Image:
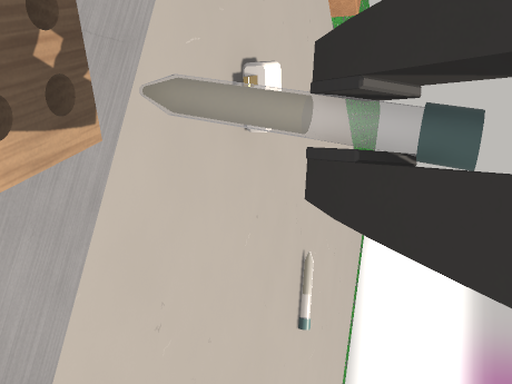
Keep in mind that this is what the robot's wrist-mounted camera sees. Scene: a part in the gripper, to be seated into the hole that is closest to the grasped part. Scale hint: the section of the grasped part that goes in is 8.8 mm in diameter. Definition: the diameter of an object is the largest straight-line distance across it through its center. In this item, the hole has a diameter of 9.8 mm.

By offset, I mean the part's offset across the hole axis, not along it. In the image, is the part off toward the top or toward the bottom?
Top

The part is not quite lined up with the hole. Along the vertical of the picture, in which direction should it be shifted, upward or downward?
Downward

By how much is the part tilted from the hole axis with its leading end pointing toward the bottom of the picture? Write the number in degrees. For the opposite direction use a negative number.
-8

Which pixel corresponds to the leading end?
(141,90)

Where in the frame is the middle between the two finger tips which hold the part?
(337,123)

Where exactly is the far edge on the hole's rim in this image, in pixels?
(75,94)

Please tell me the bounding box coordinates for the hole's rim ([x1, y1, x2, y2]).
[45, 73, 75, 116]

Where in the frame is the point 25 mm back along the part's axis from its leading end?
(248,106)

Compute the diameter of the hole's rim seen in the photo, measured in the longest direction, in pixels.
43

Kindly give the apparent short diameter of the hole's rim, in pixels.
30

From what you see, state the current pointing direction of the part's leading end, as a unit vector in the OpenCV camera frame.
[-0.92, -0.16, 0.36]

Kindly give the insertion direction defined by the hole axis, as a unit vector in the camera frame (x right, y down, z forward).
[-0.93, -0.02, 0.36]

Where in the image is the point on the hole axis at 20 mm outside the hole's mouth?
(134,93)

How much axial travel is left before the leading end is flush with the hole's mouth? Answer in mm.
21.8 mm

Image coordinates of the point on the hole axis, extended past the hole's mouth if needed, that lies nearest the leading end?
(141,93)

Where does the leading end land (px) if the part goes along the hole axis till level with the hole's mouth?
(61,91)
